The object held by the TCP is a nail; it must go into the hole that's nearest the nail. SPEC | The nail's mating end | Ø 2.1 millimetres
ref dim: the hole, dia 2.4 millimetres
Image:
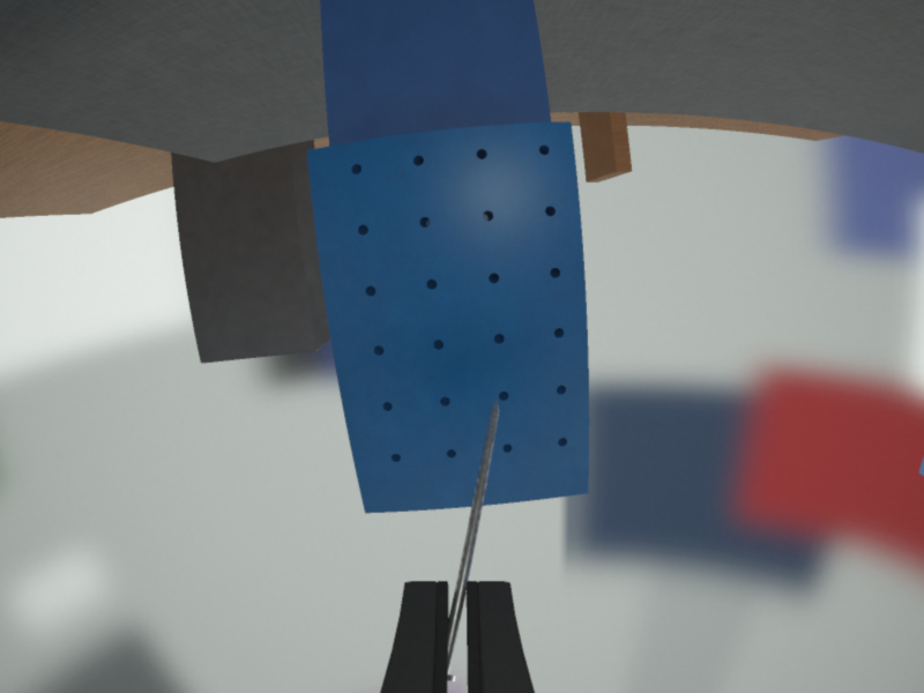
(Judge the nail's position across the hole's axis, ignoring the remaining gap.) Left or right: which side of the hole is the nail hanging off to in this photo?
left

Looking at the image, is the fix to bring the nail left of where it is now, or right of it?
The fix is to bring it right.

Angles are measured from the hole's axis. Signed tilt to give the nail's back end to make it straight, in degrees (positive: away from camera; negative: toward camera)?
-34.3°

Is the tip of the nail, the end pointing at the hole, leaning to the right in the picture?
Yes

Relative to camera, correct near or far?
Far

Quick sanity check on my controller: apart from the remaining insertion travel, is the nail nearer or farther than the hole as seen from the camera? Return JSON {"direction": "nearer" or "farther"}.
{"direction": "nearer"}

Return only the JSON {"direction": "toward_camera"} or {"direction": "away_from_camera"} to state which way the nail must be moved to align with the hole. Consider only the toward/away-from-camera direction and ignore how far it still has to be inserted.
{"direction": "away_from_camera"}
